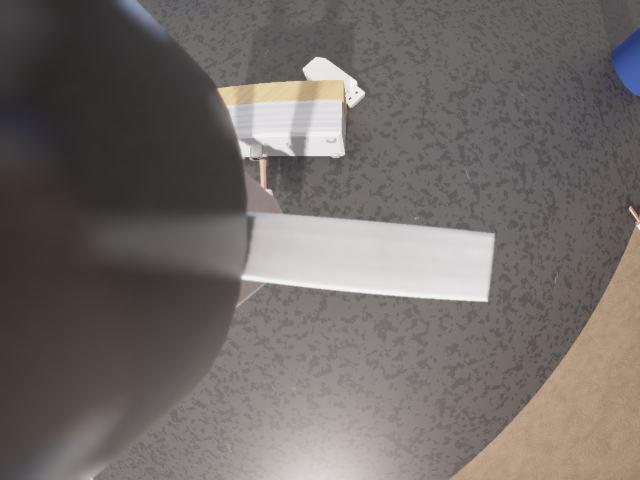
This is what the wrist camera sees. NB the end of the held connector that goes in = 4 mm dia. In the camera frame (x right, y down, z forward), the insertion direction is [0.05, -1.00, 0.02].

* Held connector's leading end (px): (262, 159)
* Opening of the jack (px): (255, 159)
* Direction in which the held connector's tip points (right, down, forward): [-0.08, -1.00, 0.01]
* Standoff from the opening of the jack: 2 mm
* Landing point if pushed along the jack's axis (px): (262, 156)
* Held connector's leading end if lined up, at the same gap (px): (255, 162)
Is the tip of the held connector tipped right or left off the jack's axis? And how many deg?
7° left
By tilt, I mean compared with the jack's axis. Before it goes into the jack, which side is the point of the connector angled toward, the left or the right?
It's angled toward the left.
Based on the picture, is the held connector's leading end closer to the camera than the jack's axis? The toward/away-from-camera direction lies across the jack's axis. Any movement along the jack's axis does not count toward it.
Yes
